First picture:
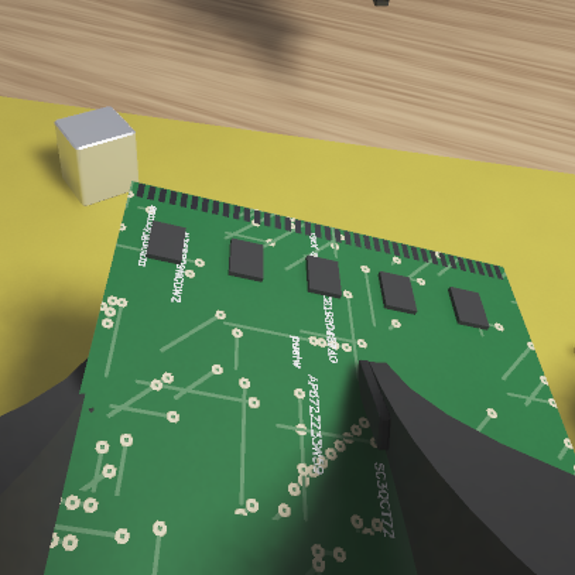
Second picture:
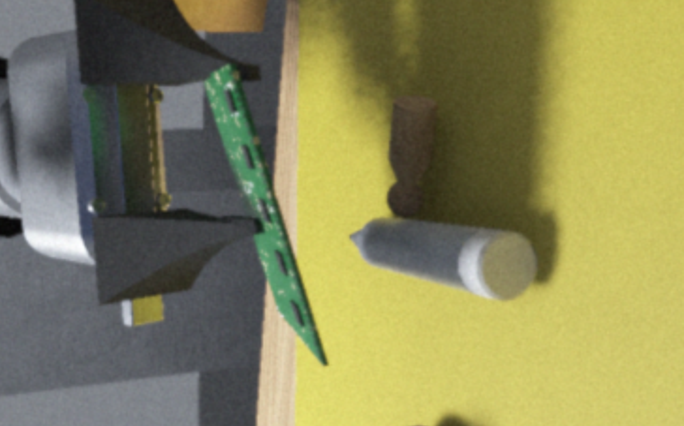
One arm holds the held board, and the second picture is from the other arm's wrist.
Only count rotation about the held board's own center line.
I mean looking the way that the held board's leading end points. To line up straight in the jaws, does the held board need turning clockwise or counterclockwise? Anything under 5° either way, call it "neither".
Counterclockwise

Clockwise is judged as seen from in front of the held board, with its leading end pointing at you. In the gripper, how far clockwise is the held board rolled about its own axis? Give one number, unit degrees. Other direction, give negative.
-15

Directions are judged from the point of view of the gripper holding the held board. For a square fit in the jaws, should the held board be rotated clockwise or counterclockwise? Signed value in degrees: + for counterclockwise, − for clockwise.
+15

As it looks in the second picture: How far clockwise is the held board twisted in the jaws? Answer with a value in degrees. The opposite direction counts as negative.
-15

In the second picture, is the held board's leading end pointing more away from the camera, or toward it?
Toward
